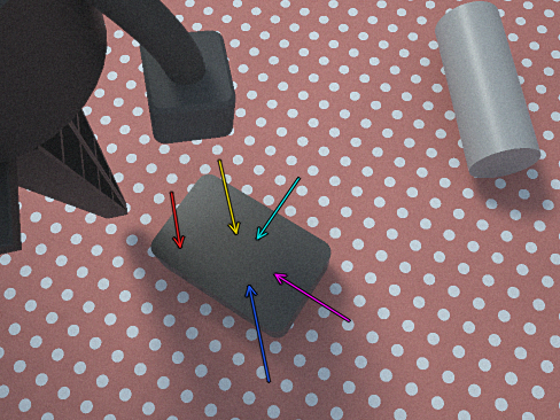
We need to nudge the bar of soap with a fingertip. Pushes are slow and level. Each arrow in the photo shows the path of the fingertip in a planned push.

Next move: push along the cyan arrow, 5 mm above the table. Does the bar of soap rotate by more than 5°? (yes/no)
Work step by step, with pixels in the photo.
The push goes from (298, 178) to (257, 238).
In the photo, it goes mostly down.
The center of mass is at (242, 255).
The push's line passes through the center of mass.
Pushing down, through the center of mass, slides it with almost no turn.
Answer: no
